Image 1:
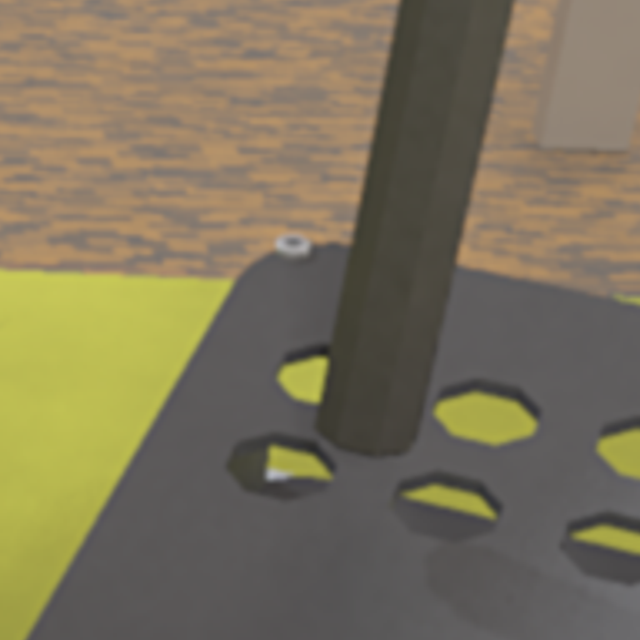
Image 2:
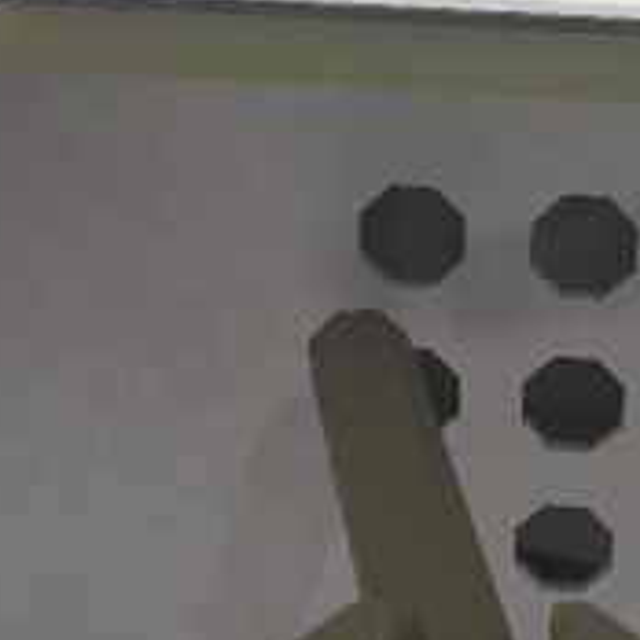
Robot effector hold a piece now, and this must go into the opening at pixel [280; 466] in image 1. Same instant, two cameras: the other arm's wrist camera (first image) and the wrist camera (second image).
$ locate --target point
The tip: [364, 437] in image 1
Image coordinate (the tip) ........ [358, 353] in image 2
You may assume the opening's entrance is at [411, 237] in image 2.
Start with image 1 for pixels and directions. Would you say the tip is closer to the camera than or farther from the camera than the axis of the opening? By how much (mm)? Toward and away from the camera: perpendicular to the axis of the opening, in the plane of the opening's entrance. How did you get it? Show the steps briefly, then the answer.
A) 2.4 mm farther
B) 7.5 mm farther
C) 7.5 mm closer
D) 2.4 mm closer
Image 1: tip at [364, 437], opening at [280, 466]
Image 2: tip at [358, 353], opening at [411, 237]
Let g be the gap along the axis, d the offset away from image 1's camera, and s the offset to the right in image 1
s ≈ 10.2 mm
In image 1 it looks 4.6 mm out along the axis: 0.79 g + 0.61 d - 0.01 s = 4.6
In image 2 it looks -2.0 mm across the axis (right is positive): 0.89 d + 0.46 s = -2.0
Solving: g = 11.8 mm, d = -7.5 mm
Answer: C
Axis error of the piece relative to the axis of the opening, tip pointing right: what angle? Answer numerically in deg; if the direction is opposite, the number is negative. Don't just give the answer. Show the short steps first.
Tip at [364, 437]
50 mm back along its center line: [448, 43]
If it were straight, that would be at [414, 80]
The difference has a component of 30.5 px right
At about 8.89 px/mm, that's 30.5 / 8.89 = 3.4 mm
Its tail end leans asin(3.4 / 50) = 4° that way, so its tip points left
Answer: -4
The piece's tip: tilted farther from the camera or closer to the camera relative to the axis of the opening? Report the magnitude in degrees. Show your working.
Tip at [364, 437]
50 mm back along its center line: [448, 43]
If it were straight, that would be at [414, 80]
The difference has a component of 51.2 px farther from the camera
At about 4.32 px/mm, that's 51.2 / 4.32 = 11.9 mm
Its tail end leans asin(11.9 / 50) = 14° that way, so its tip points closer to the camera
Answer: closer, 14 degrees
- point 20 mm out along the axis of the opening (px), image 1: [294, 340]
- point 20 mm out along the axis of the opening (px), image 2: [394, 293]
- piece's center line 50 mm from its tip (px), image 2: [414, 551]
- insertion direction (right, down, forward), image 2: [0.08, -0.48, 0.87]
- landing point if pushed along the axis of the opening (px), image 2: [370, 318]
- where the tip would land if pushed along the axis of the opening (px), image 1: [354, 510]
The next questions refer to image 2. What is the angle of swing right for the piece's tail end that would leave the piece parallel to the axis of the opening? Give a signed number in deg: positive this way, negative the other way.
-14
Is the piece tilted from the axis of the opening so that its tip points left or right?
left
